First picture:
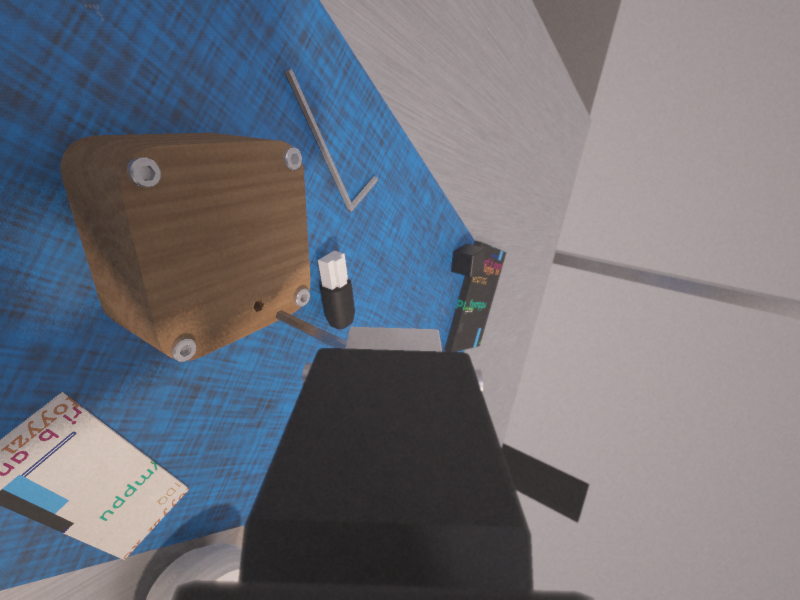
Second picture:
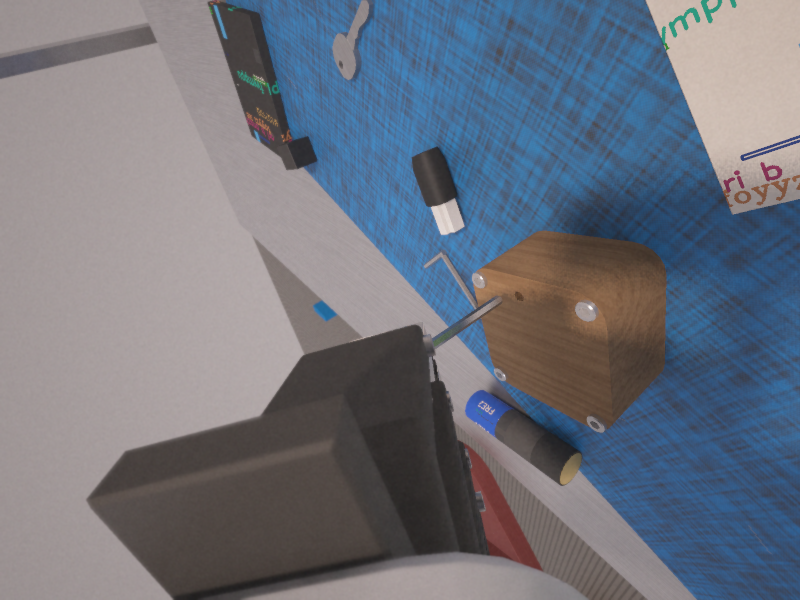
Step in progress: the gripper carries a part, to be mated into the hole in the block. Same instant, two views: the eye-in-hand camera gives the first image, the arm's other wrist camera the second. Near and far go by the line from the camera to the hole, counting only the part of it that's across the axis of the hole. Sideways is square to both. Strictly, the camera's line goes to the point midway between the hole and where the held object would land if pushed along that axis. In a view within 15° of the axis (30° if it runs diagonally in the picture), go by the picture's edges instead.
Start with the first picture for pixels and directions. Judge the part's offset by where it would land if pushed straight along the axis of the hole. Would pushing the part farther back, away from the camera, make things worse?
Yes
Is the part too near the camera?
No
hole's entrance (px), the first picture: [259, 306]
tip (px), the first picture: [279, 314]
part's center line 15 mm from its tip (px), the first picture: [312, 330]
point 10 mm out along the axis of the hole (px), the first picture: [279, 315]
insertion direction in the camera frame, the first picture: [-0.82, -0.27, 0.50]
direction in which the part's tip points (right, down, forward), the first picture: [-0.82, -0.31, 0.49]
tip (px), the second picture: [499, 299]
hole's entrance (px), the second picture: [518, 296]
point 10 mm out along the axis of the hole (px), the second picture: [499, 310]
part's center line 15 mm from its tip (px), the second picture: [469, 319]
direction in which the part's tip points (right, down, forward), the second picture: [0.79, -0.46, 0.42]
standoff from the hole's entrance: 6.7 mm
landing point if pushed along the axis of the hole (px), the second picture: [512, 289]
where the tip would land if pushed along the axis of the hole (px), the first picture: [265, 308]
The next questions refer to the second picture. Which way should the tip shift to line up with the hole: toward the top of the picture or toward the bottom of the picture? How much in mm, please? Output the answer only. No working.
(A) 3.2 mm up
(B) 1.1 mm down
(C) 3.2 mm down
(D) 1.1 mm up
C
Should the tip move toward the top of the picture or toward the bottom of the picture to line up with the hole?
down
